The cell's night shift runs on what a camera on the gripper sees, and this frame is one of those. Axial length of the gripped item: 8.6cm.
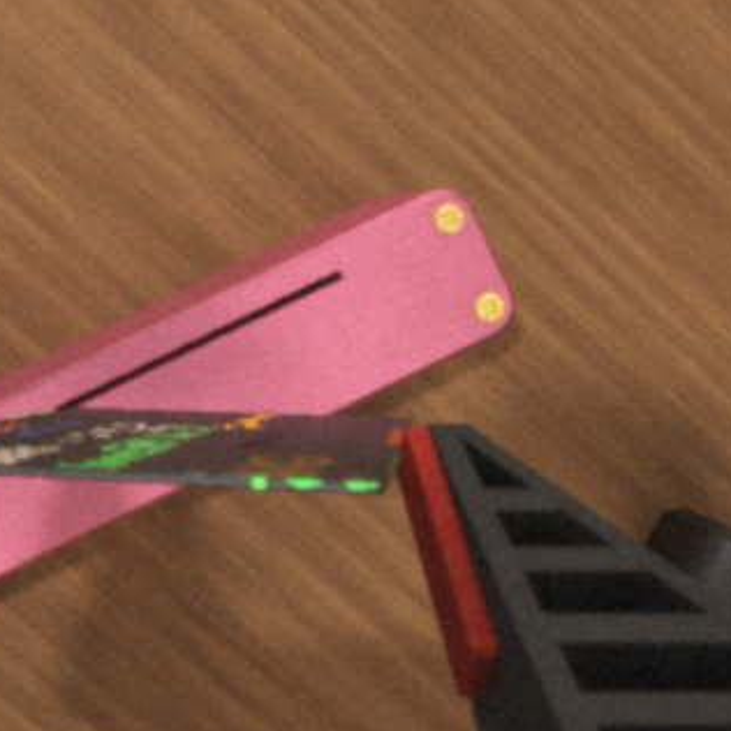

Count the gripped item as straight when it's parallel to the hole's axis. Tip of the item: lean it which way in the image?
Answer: Left
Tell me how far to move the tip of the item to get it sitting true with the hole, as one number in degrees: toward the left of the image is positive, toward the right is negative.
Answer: 20°
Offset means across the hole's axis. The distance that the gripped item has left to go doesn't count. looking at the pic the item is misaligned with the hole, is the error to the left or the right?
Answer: to the right
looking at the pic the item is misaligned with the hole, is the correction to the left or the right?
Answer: to the left
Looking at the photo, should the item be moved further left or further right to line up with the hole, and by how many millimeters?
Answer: Further left, 3.2 mm
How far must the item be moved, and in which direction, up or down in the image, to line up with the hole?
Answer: 9.8 mm up
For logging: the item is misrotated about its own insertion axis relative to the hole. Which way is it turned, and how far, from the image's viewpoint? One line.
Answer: clockwise 26 degrees
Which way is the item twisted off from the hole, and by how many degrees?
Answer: Clockwise, 26°
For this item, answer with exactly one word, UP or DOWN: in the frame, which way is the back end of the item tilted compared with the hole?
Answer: UP
